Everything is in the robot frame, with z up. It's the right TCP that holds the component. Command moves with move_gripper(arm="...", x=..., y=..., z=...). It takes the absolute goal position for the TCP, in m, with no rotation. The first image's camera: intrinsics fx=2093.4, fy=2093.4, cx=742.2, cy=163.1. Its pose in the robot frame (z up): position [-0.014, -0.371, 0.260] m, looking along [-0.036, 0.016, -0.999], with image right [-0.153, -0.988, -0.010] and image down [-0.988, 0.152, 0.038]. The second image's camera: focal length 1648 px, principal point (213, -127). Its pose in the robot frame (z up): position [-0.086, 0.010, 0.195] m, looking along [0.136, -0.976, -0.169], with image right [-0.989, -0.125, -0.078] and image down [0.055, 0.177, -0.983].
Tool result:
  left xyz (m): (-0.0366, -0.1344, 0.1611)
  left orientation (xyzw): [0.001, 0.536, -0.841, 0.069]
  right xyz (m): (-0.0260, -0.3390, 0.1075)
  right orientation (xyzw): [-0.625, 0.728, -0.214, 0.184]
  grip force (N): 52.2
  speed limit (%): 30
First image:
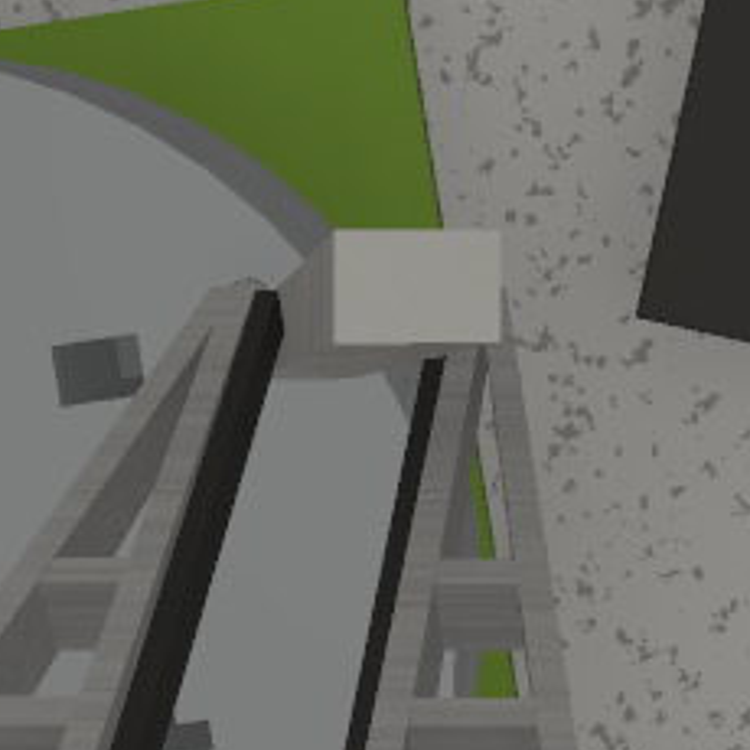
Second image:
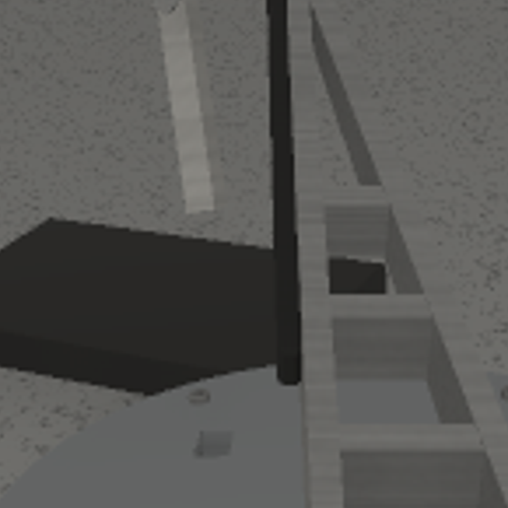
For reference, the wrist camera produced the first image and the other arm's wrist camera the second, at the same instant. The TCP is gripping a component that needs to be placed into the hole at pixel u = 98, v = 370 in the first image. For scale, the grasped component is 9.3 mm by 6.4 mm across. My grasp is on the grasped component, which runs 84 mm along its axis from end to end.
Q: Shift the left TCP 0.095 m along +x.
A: move_gripper(arm="left", x=0.0584, y=-0.1344, z=0.1611)
